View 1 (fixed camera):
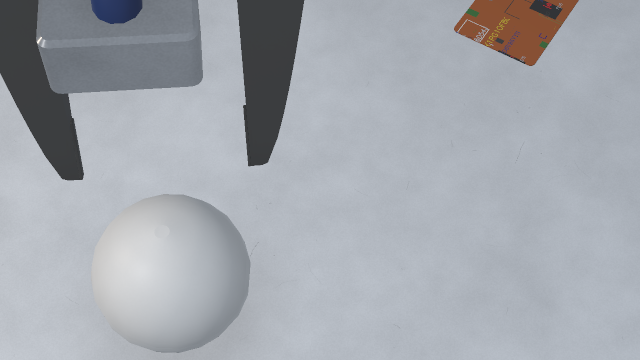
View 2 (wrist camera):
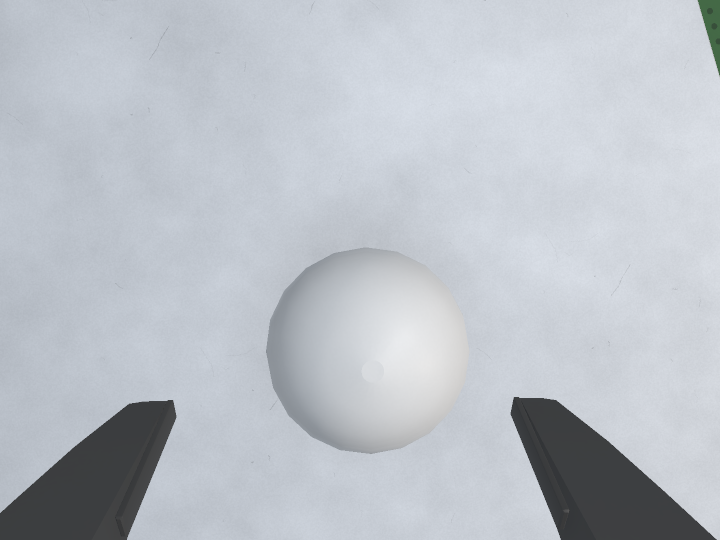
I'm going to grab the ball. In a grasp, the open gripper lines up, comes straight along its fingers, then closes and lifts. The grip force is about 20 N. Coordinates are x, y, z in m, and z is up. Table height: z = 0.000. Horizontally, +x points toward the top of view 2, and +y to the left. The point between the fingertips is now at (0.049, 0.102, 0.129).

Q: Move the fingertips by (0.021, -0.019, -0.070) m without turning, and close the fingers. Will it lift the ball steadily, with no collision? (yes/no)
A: no

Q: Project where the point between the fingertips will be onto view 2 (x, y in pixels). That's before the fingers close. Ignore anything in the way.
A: (403, 276)
